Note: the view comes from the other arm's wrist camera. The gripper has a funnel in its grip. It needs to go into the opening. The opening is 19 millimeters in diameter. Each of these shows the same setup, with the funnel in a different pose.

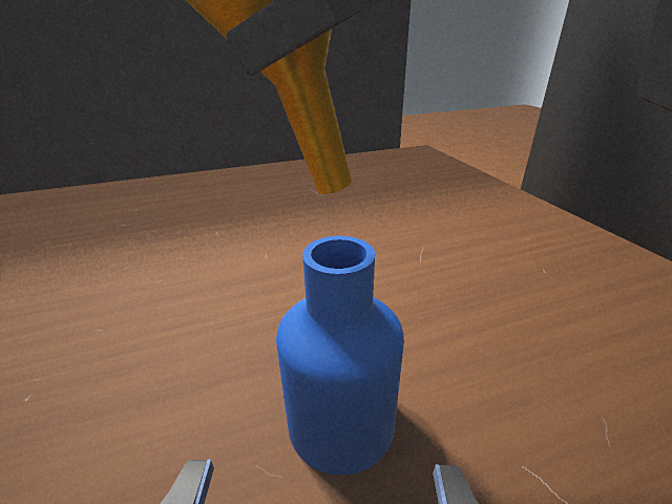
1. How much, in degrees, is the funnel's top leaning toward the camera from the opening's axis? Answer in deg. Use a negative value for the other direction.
+1

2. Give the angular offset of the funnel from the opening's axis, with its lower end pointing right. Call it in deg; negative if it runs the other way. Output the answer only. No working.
+16

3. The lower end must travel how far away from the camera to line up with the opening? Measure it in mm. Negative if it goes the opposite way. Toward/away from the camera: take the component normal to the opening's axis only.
+5
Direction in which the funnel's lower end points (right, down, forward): [0.29, 0.81, 0.52]

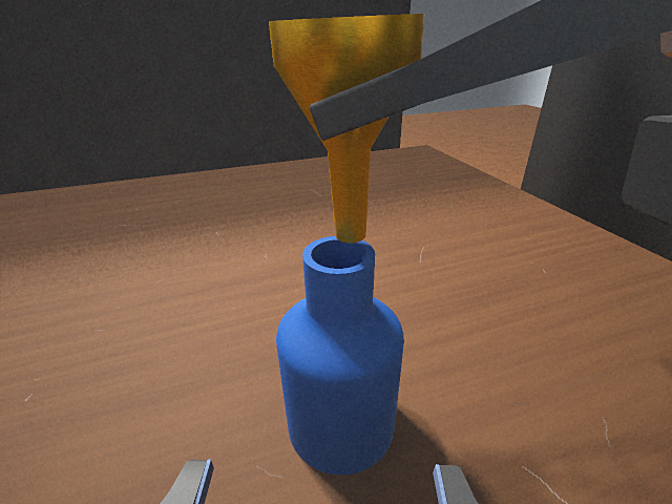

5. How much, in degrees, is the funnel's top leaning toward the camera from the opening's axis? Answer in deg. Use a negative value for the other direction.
+1

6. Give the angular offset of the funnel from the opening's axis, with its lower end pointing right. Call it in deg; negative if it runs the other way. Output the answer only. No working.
+1

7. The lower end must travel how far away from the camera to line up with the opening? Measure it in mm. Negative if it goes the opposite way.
-5
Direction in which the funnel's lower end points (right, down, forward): [0.04, 0.85, 0.53]
